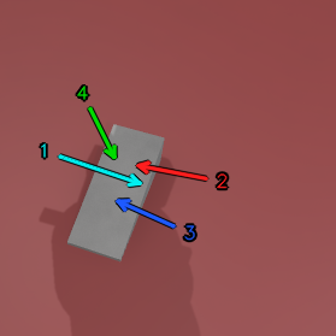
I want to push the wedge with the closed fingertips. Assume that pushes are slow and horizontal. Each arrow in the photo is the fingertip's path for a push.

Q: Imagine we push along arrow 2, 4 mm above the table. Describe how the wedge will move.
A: It slides, and turns counterclockwise by about 15° (seen from above).
